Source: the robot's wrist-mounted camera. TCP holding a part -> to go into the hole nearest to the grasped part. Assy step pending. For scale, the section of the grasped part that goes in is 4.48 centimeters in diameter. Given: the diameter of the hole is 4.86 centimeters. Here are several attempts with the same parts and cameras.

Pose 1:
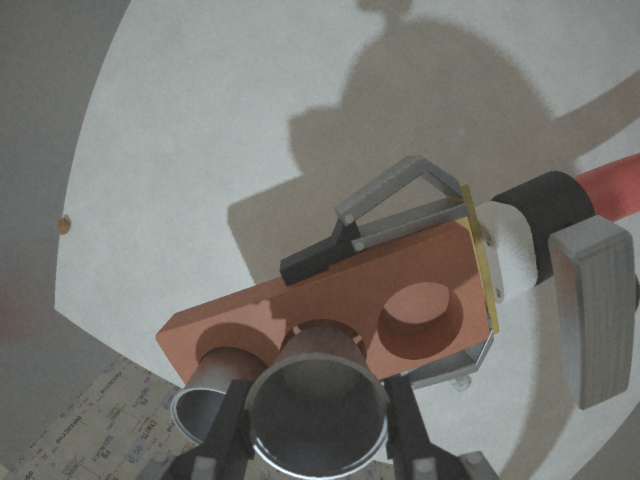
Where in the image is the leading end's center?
[321, 366]
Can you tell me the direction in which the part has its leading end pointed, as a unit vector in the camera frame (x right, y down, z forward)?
[0.02, 0.06, 1.00]

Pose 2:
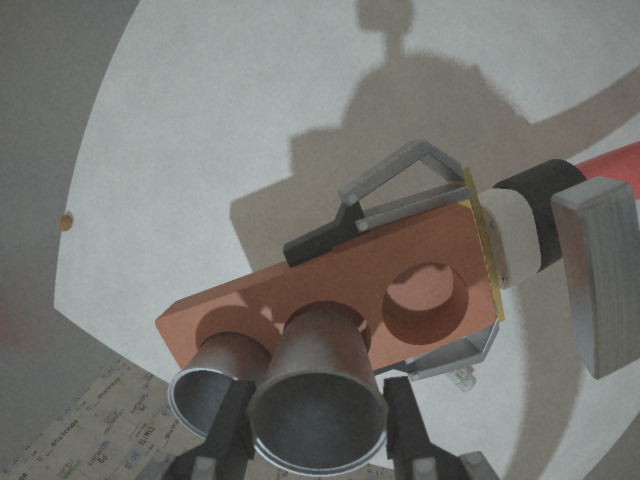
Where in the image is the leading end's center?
[321, 349]
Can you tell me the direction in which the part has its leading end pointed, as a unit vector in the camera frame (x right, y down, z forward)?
[0.02, -0.14, 0.99]

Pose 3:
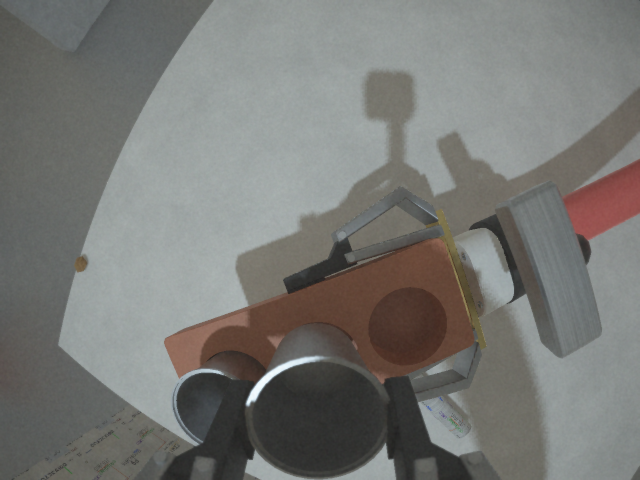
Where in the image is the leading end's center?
[316, 363]
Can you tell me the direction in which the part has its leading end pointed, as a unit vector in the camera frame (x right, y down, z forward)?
[-0.03, 0.02, 1.00]

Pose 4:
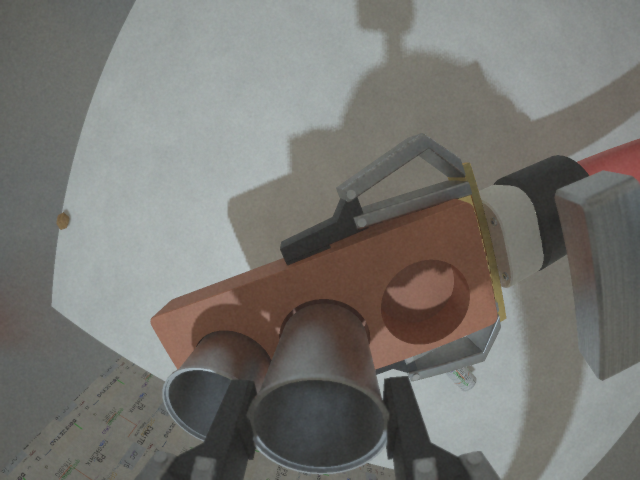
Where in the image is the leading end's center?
[324, 341]
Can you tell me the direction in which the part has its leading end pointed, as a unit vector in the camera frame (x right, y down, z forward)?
[0.05, -0.23, 0.97]

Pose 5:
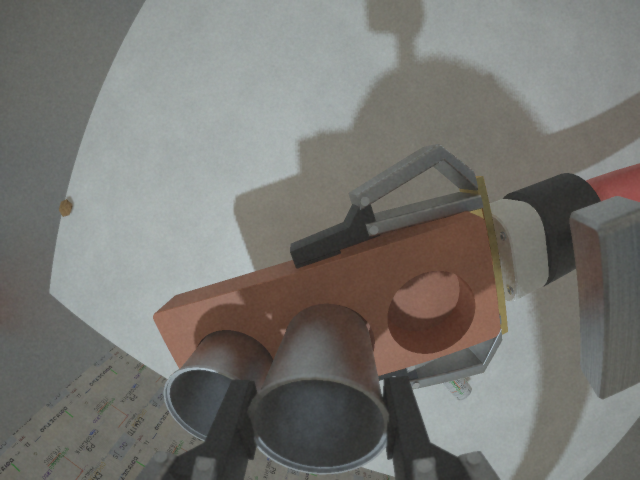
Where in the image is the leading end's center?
[327, 341]
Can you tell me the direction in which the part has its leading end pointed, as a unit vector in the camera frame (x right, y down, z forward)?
[0.07, -0.23, 0.97]

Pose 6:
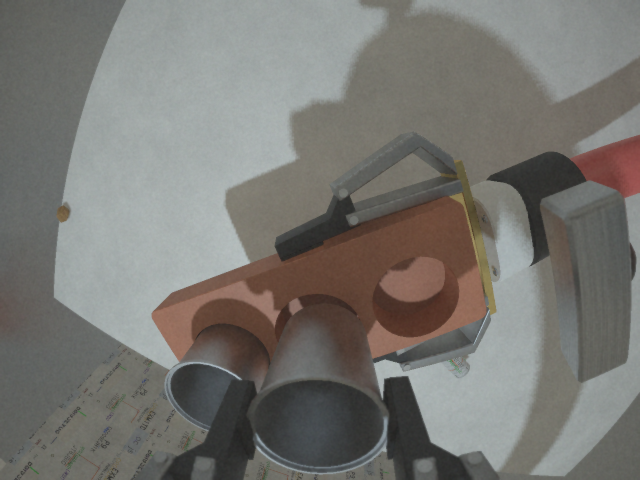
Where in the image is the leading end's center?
[324, 341]
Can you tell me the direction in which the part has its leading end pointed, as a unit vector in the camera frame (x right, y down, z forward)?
[0.05, -0.23, 0.97]

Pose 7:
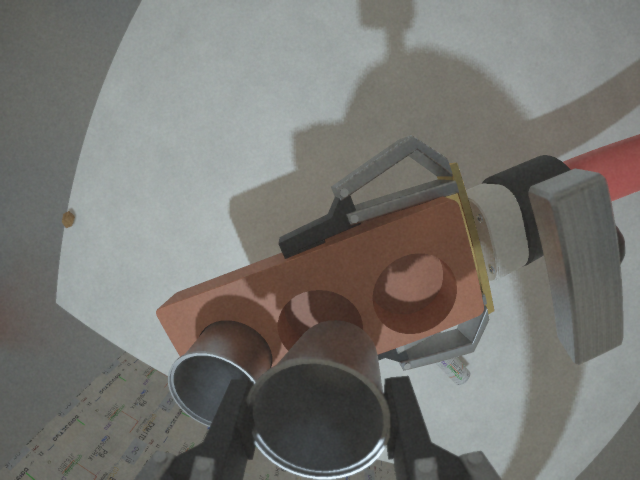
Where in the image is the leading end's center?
[335, 360]
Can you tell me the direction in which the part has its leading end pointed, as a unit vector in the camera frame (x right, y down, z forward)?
[0.15, -0.01, 0.99]

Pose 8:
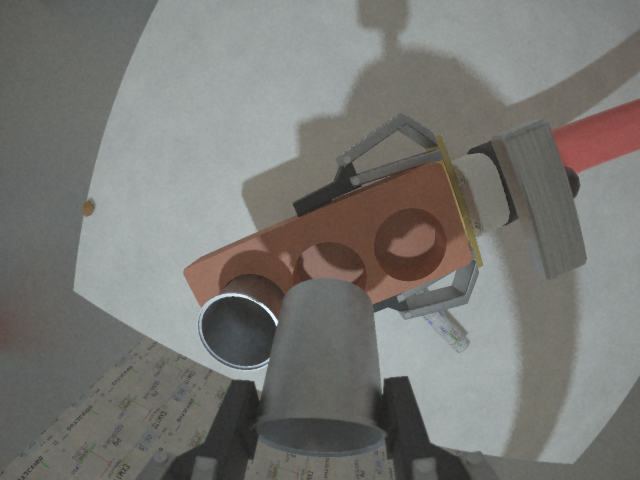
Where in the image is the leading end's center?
[327, 310]
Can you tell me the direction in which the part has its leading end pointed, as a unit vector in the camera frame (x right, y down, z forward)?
[0.06, -0.62, 0.79]
